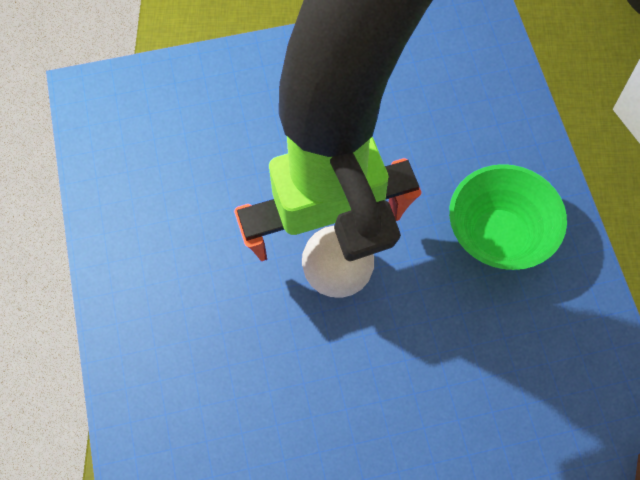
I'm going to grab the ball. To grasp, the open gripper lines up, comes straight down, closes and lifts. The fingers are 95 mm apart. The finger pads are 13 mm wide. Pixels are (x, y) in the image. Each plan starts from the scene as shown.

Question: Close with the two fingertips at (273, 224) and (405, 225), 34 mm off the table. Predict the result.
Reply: It slips out as the fingers close.

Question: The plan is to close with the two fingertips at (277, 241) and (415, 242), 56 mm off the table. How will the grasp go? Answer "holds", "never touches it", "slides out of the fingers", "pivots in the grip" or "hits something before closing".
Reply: never touches it

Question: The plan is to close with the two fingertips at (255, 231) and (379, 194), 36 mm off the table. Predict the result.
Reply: The fingers miss it, and close on air.

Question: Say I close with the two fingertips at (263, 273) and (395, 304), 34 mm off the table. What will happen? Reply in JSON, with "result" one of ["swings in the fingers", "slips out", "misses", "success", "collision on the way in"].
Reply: {"result": "slips out"}

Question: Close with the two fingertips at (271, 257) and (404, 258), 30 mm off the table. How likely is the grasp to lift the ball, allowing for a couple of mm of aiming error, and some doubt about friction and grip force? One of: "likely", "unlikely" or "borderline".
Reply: likely

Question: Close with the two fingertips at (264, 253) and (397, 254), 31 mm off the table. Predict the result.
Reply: It's held firmly, and lifts cleanly.
